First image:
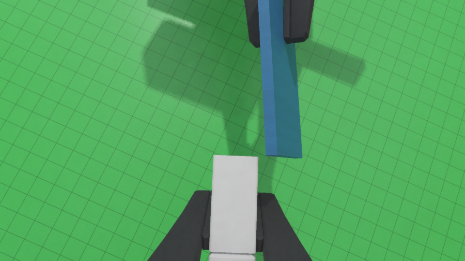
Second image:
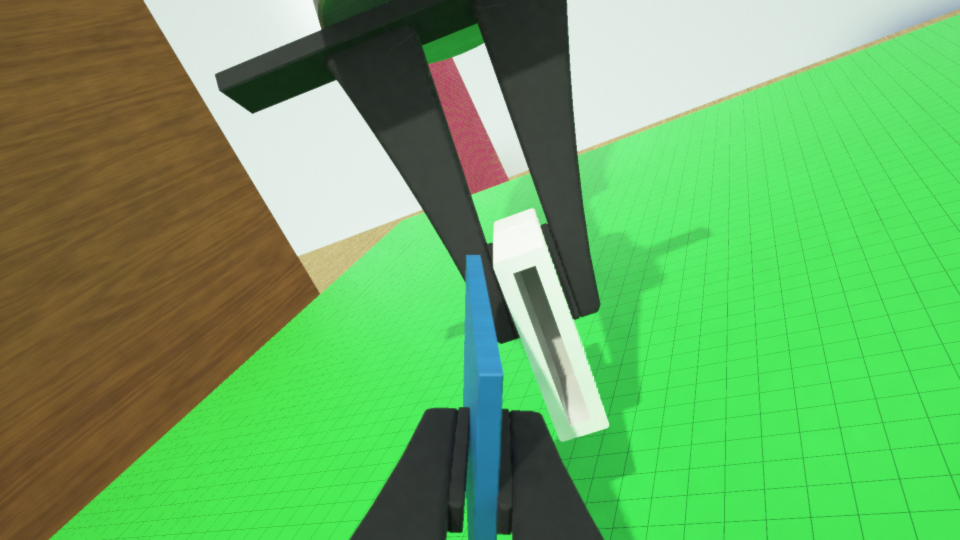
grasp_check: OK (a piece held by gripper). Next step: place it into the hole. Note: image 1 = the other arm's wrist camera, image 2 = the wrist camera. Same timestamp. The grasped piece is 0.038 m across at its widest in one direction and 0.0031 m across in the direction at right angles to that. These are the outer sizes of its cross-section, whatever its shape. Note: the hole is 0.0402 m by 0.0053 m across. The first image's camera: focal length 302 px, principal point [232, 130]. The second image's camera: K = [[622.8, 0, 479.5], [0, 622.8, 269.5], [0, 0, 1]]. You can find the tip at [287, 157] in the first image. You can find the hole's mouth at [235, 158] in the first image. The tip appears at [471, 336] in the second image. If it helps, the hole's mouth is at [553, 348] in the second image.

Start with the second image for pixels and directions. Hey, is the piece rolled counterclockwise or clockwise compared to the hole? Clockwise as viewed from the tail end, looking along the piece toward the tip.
clockwise
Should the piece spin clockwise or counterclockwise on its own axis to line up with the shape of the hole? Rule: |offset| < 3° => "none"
counterclockwise
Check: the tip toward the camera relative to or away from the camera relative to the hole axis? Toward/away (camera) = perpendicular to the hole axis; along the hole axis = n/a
toward
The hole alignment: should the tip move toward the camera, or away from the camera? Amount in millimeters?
away, 4.6 mm
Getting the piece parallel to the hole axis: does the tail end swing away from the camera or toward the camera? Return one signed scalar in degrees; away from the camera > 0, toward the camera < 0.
+1
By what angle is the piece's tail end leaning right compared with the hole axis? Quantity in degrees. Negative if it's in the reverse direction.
+4
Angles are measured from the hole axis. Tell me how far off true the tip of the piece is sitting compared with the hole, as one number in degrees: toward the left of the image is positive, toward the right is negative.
4°
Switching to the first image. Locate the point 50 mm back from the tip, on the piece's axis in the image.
[278, 9]
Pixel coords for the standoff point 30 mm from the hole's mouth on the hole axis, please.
[238, 75]
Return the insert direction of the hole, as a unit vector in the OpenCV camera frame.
[-0.04, 0.99, -0.13]
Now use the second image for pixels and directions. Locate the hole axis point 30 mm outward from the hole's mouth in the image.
[568, 417]
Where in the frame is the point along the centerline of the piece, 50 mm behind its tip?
[482, 461]
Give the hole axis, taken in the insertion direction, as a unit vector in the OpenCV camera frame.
[0.02, -0.29, 0.96]
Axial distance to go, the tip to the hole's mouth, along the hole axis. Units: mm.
0.8 mm
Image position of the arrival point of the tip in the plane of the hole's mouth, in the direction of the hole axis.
[471, 335]
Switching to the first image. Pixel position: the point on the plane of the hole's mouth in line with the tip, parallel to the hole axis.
[287, 159]
